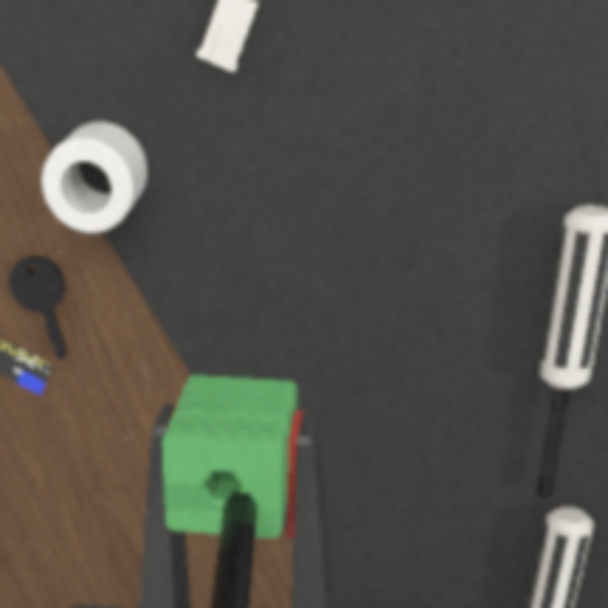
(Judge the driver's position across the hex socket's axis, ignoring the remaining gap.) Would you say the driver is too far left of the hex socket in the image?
No
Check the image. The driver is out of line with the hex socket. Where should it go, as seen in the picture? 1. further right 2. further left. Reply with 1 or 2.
2
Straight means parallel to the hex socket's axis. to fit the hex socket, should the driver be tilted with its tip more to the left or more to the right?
right
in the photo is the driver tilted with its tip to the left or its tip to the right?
left
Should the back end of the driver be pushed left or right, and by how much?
Left, 5°
